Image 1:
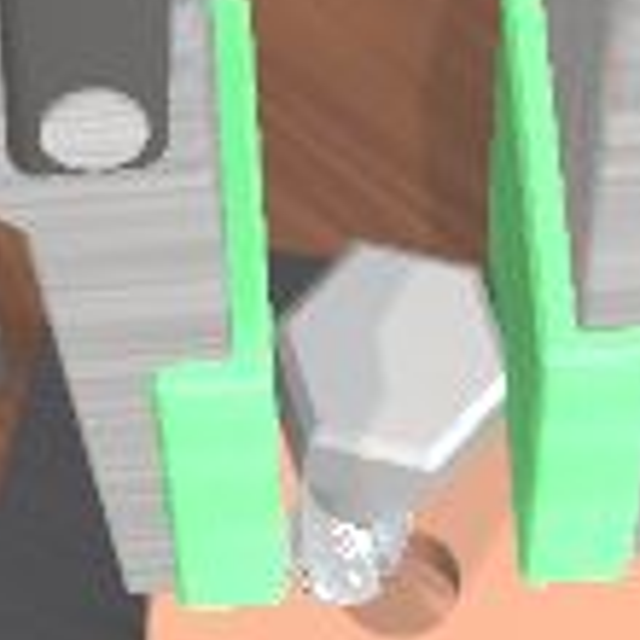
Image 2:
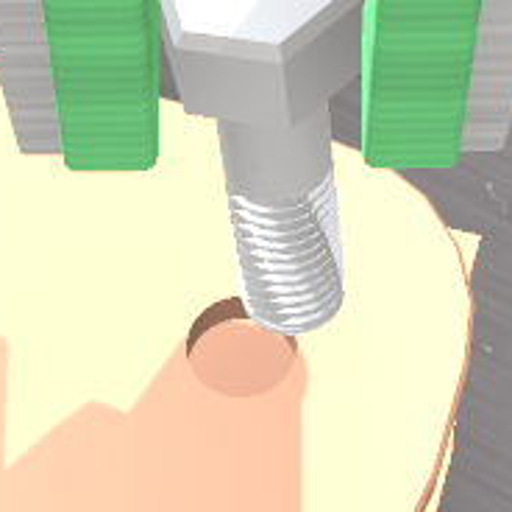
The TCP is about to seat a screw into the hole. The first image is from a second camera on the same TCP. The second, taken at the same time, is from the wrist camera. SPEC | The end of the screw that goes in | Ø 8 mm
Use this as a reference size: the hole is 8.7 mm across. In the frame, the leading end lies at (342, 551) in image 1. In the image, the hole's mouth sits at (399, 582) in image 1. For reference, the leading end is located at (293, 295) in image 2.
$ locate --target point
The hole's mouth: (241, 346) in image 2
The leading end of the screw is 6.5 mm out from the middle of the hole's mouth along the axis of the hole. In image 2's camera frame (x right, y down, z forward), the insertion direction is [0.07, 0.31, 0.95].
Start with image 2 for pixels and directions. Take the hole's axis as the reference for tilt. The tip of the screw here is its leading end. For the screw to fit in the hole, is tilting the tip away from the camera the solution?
Yes

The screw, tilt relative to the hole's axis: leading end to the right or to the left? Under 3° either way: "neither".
Right

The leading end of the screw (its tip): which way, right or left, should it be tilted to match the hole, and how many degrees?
Left, 5°

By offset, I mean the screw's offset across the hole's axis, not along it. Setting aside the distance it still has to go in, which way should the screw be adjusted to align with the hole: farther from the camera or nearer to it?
Nearer

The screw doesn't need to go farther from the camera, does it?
No, it doesn't.
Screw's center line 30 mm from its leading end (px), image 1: (388, 371)
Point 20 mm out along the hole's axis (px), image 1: (400, 421)
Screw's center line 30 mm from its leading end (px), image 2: (259, 9)
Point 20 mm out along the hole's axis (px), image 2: (240, 222)
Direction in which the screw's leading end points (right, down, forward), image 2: [0.15, 0.49, 0.86]
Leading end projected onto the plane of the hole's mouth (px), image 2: (292, 334)
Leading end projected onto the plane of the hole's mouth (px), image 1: (343, 600)

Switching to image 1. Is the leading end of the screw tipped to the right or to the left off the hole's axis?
Left

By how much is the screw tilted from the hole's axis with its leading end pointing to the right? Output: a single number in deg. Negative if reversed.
-6

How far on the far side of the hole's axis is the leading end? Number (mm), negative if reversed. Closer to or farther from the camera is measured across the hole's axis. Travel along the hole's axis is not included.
-1.3
